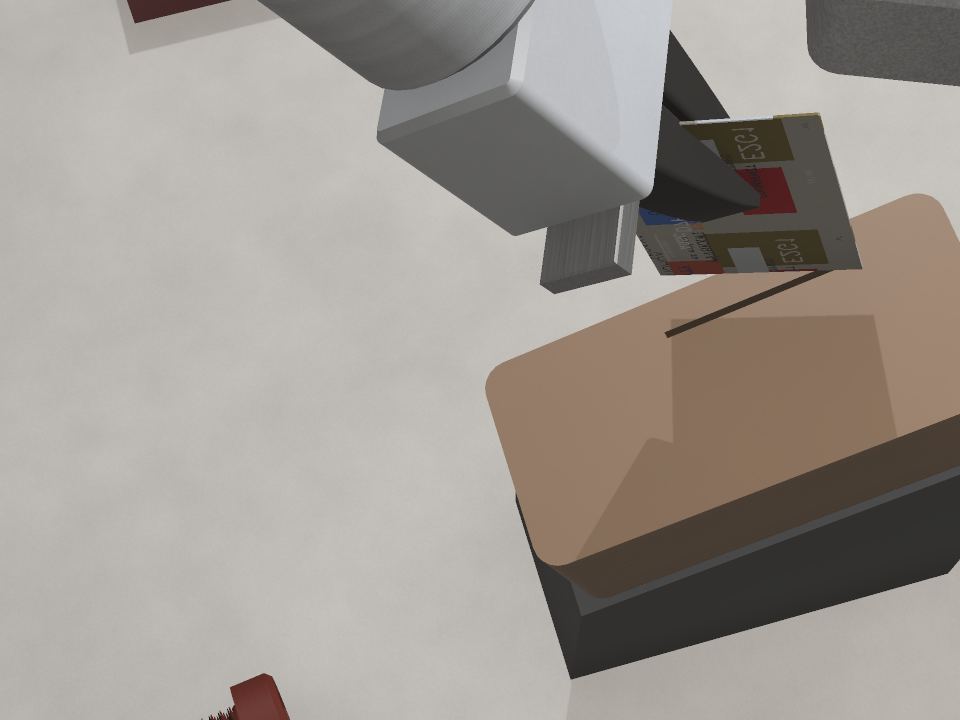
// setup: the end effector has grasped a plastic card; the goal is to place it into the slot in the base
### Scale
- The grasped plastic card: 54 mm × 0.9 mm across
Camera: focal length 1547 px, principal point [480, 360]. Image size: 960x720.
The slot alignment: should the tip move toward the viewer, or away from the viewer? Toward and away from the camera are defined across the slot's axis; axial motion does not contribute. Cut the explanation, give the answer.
Toward
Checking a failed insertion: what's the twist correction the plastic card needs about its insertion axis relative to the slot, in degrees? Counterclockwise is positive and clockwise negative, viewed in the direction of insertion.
23°
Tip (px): [759, 271]
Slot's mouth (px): [758, 297]
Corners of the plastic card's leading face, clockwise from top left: [666, 272], [857, 266], [857, 269], [665, 275]
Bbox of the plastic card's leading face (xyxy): [665, 266, 857, 275]
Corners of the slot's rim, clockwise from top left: [665, 331], [851, 255], [854, 262], [667, 338]
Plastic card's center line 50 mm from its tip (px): [724, 192]
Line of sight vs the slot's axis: 24 degrees
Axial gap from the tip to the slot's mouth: 12 mm
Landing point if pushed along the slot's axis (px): [766, 287]
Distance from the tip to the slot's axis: 4 mm
